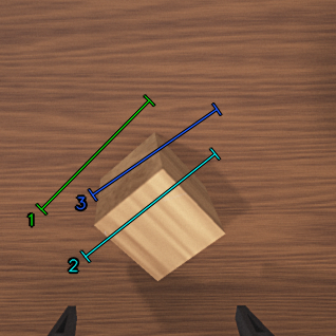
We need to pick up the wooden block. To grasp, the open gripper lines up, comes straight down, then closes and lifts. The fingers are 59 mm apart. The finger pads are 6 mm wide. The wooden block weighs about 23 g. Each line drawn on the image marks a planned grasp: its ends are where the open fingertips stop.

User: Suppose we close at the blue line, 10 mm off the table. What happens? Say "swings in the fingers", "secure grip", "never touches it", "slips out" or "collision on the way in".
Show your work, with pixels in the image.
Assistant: Open fingertips: (92, 195) and (216, 109)
Way in: clear.
The fingers overlap it by 28 mm from their tips.
Width at the pads: 31 mm
Once gripped, the pads press on it head-on.
Weight: about 23 g
Center of mass: (156, 203), 16 mm horizontally from the middle of where it's gripped
The pads can hold that.
Answer: secure grip
